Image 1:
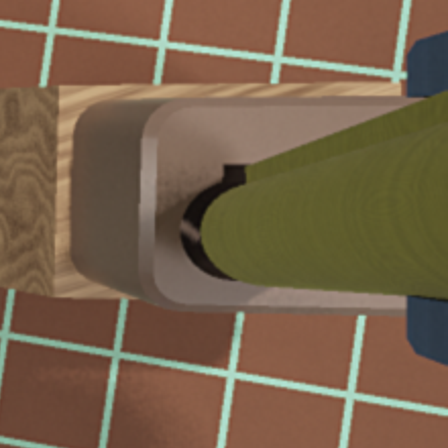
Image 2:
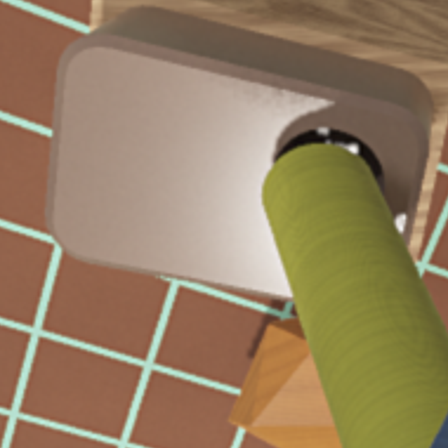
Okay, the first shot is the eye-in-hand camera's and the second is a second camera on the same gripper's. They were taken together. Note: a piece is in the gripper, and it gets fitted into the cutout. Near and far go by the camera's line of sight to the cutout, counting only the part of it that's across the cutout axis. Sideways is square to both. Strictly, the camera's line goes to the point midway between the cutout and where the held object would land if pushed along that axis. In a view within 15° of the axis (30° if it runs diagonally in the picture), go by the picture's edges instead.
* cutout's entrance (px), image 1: (235,230)
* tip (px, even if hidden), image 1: (263,234)
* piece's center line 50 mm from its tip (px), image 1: (379,221)
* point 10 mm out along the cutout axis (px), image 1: (277,238)
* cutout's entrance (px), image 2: (329,181)
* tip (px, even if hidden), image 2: (318,190)
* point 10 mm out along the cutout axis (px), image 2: (321,202)
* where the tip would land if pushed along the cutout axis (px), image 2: (322,180)
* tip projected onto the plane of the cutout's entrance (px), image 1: (242,230)
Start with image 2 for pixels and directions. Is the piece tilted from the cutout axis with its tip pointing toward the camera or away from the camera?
toward
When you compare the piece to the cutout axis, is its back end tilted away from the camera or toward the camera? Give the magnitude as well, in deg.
away, 6°
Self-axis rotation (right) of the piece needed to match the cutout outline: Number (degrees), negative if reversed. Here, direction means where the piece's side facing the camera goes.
0
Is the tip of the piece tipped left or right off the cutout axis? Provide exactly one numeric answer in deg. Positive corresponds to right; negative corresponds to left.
-20
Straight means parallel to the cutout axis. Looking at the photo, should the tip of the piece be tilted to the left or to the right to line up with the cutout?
To the right.
